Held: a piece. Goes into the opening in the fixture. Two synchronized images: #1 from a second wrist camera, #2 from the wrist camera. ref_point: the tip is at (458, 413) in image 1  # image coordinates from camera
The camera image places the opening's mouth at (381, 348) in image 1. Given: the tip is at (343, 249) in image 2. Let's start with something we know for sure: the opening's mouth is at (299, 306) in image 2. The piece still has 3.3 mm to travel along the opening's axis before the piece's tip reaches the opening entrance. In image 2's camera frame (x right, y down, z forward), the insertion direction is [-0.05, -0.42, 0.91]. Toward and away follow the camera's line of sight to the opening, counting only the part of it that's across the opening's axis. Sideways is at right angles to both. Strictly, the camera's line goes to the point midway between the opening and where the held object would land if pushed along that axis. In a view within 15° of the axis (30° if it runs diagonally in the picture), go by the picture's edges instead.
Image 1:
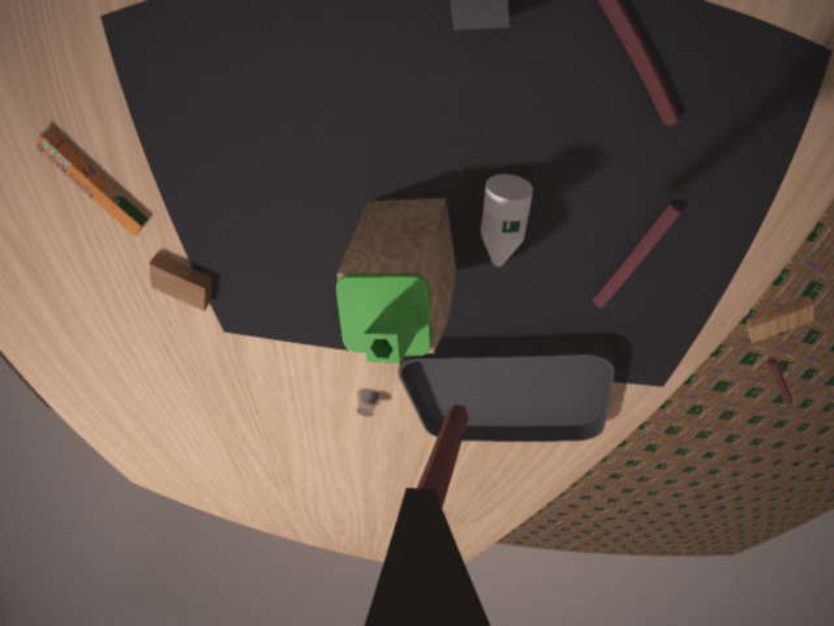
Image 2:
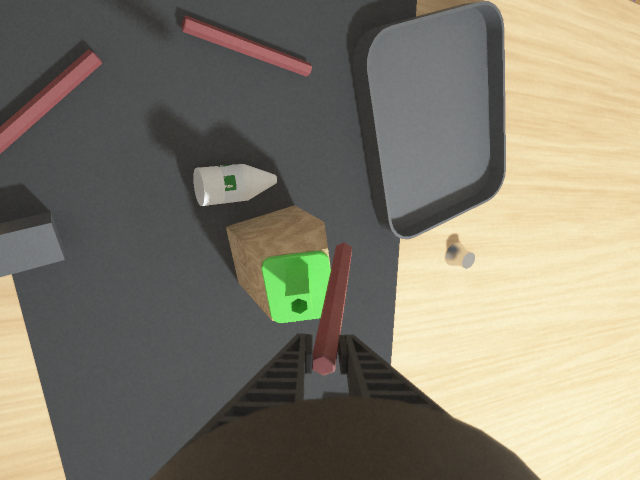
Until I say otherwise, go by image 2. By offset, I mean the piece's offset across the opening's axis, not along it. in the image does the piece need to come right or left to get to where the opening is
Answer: left
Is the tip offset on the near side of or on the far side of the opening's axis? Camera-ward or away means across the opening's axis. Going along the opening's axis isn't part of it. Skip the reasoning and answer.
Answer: near side
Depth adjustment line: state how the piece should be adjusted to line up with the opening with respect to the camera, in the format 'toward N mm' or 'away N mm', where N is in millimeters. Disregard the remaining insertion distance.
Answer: away 32.5 mm
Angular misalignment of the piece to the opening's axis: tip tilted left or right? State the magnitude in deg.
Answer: 9.8° right
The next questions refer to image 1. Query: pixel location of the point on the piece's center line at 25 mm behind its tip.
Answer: (449, 440)
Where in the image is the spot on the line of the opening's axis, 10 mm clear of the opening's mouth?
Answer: (374, 359)
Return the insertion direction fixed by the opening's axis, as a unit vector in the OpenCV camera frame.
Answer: [0.23, -0.35, 0.91]
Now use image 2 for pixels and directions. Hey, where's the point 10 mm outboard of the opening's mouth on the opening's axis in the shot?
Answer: (299, 316)
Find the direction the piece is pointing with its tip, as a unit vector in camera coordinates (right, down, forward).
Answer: [0.13, -0.42, 0.90]
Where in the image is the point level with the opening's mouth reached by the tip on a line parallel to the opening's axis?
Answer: (343, 247)
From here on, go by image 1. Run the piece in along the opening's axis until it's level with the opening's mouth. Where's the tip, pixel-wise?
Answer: (459, 409)
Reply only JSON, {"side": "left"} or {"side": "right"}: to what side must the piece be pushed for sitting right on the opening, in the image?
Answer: {"side": "left"}
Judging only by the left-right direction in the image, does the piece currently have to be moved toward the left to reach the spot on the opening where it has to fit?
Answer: Yes
